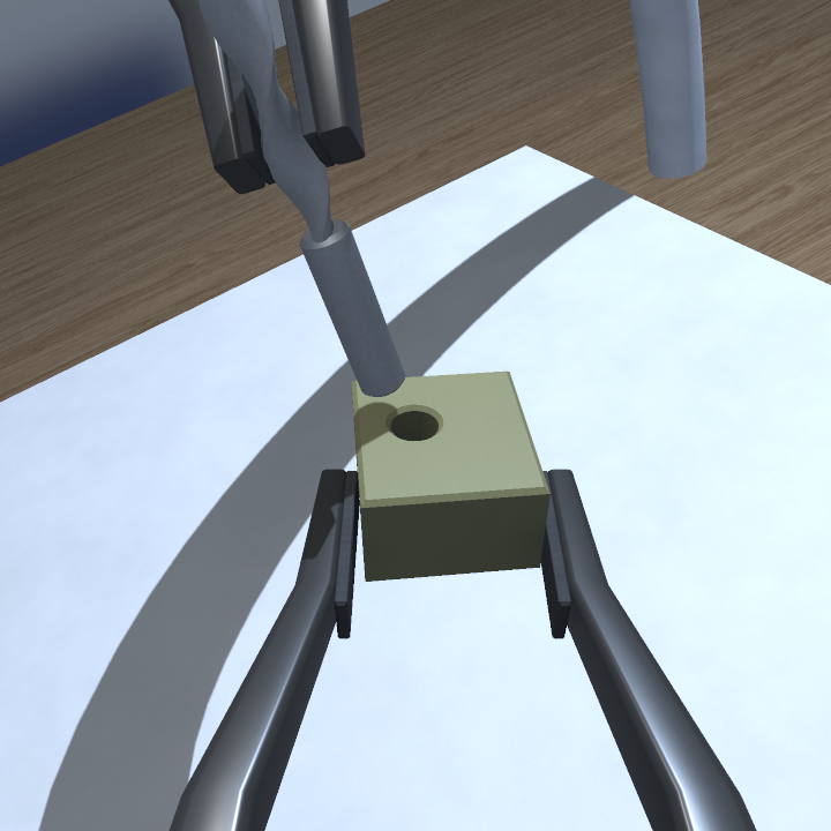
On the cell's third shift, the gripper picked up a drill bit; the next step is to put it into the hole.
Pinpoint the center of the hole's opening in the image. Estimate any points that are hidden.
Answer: (414, 422)

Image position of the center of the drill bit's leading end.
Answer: (384, 385)

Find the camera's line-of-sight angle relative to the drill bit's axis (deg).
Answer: 56

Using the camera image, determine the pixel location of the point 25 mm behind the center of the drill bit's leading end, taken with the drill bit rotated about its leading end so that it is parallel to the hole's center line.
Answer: (380, 260)

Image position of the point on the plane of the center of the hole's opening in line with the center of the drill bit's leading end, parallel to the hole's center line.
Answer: (385, 408)

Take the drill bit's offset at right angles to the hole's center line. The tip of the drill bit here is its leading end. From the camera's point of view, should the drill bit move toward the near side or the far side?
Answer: Toward the near side.

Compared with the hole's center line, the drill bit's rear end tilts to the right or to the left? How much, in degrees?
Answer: 17° left

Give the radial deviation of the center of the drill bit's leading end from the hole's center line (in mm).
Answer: 6.7
